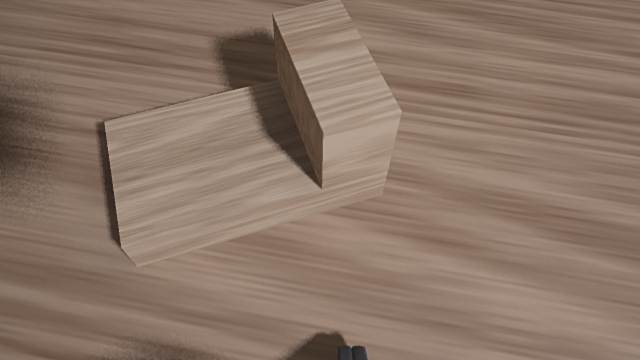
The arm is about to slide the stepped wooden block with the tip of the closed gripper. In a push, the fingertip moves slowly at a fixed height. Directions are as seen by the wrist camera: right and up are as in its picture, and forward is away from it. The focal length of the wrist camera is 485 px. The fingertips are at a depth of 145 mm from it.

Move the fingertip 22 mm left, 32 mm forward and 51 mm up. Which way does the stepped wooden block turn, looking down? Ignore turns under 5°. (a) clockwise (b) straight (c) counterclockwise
b

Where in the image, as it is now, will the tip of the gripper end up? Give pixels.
[284, 181]

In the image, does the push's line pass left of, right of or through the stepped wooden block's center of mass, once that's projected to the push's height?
Through it
